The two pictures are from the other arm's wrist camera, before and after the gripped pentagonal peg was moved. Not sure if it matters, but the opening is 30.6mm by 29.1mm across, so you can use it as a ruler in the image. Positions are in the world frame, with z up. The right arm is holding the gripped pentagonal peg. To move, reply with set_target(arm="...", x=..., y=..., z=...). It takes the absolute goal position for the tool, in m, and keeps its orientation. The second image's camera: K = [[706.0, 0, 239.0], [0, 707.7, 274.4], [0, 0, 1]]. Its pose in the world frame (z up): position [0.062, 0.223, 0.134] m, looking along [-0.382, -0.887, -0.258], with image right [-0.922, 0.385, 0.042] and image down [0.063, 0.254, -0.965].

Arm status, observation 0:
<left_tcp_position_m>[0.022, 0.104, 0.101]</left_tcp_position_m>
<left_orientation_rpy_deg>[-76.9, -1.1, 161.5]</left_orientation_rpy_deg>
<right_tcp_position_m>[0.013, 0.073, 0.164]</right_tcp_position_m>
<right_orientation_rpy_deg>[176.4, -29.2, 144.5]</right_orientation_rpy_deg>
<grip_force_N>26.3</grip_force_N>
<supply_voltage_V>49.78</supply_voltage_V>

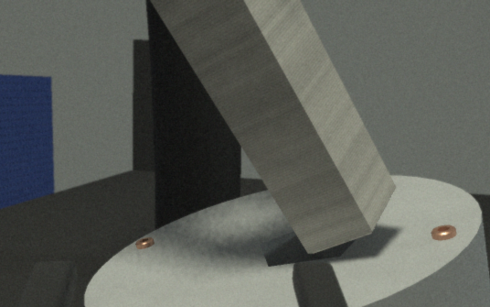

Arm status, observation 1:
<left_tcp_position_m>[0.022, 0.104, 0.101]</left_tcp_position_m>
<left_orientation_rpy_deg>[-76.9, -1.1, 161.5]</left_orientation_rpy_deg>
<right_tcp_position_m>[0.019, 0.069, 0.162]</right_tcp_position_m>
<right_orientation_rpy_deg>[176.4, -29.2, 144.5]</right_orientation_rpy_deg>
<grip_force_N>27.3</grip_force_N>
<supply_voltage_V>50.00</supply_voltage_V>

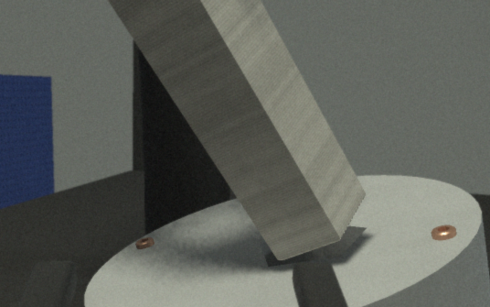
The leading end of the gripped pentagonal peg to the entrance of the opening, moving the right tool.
set_target(arm="right", x=0.016, y=0.060, z=0.155)
